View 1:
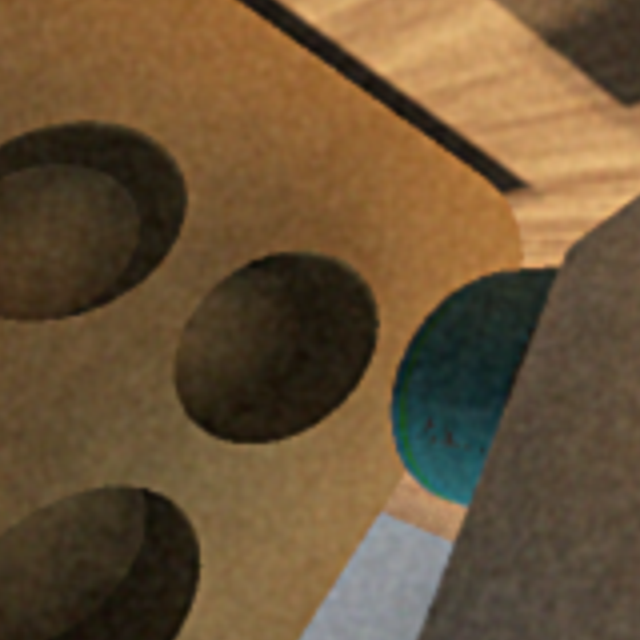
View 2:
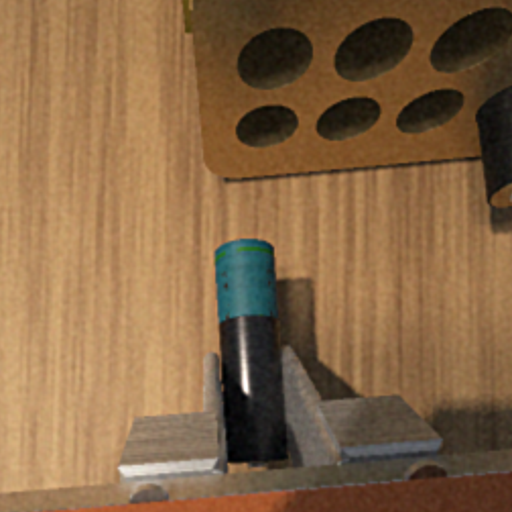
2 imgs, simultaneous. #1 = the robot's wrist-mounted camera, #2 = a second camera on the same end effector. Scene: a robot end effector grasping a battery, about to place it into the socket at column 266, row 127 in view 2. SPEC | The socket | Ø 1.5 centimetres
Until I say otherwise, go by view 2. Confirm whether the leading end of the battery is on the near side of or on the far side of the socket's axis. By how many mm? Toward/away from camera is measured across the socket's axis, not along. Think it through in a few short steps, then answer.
View 2: tip at (244, 250), socket at (266, 127)
View 1: tip at (500, 380), socket at (283, 343)
Let g be the gap along the axis, d the offset away from view 2's camera, and s the offset to the right in view 2
s ≈ -8.0 mm
In view 2 it looks 23.8 mm out along the axis: 0.83 g + 0.56 d + 0.02 s = 23.8
In view 1 it looks 2.2 mm across the axis (down is positive): -0.93 d - 0.36 s = 2.2
Solving: g = 28.4 mm, d = 0.7 mm
Answer: 0.7 mm to the far side
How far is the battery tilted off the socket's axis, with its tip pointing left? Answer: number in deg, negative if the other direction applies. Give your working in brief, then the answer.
Tip at (244, 250)
50 mm back along its center line: (257, 461)
If it were straight, that would be at (262, 461)
The difference has a component of 5.5 px left
At about 4.31 px/mm, that's 5.5 / 4.31 = 1.3 mm
Its rear end leans asin(1.3 / 50) = 1° that way, so its tip points right
Answer: -1
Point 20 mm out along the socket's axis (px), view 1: (351, 344)
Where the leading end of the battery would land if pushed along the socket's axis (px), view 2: (233, 135)
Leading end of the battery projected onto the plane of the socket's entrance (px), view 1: (373, 371)
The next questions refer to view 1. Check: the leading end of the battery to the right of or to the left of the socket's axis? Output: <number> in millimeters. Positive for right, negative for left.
7.7
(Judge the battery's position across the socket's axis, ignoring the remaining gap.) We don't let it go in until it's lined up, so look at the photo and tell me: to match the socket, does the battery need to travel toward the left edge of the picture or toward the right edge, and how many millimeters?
Toward the left edge, 7.7 mm
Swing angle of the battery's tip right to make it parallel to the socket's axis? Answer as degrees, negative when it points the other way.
1
